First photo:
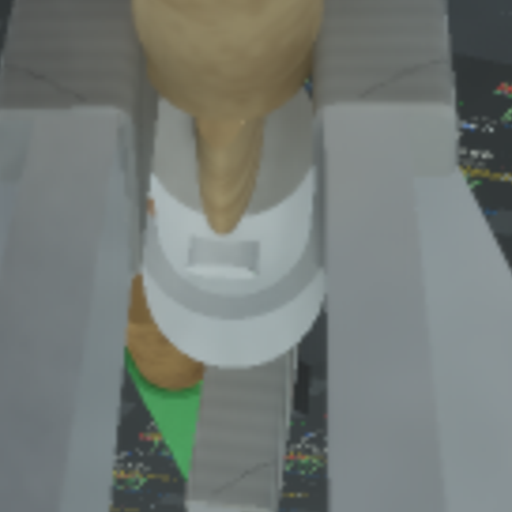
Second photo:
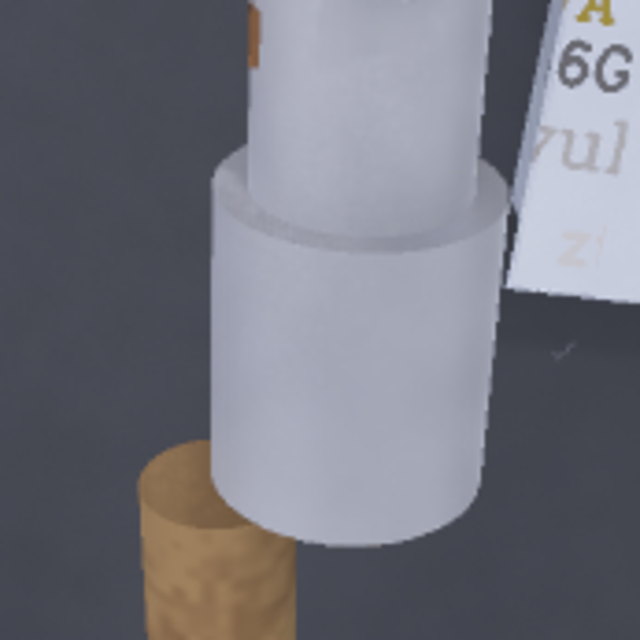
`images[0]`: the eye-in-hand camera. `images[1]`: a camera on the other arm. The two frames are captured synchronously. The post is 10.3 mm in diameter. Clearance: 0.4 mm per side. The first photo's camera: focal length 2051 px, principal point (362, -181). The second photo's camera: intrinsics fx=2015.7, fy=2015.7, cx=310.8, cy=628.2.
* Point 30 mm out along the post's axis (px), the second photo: (204, 44)
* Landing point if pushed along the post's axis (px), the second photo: (344, 479)
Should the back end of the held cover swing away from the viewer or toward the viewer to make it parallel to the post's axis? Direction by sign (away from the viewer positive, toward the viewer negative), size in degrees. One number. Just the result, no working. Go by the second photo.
-2
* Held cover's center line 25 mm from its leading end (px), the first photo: (233, 204)
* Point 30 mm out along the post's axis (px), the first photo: (121, 195)
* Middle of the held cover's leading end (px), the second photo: (345, 472)
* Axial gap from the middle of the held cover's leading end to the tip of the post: 0.6 mm
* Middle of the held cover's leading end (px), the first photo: (235, 276)
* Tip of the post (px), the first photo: (150, 272)
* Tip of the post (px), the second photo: (217, 483)
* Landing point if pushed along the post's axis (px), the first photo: (235, 277)
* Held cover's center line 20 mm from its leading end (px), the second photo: (360, 189)
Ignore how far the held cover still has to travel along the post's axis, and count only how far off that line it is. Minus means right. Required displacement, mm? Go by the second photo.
8.4 mm
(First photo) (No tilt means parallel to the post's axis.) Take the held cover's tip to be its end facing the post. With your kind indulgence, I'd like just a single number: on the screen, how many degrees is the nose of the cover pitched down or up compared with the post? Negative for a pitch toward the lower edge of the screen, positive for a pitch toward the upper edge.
-2°
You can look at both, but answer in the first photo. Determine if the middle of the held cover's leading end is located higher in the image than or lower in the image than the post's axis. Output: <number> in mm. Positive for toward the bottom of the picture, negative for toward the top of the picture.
0.5
